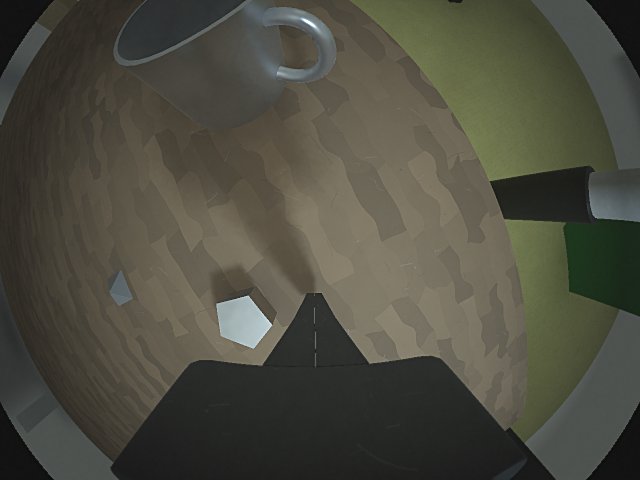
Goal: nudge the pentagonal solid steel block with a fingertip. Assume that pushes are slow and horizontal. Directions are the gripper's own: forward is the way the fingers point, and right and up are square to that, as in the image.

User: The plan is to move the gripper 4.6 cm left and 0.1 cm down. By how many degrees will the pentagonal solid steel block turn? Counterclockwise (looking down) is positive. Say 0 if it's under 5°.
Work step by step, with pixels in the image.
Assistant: The push goes from (314, 300) to (249, 300).
In the image, it goes mostly left.
The center of mass is at (245, 316).
The push's line passes above the center of mass.
Pushing left, above the center of mass, turns it counterclockwise.
Answer: 22

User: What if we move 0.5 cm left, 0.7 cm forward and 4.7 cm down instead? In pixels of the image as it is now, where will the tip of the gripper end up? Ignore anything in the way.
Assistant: (309, 352)

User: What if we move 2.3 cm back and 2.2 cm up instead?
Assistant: (314, 279)
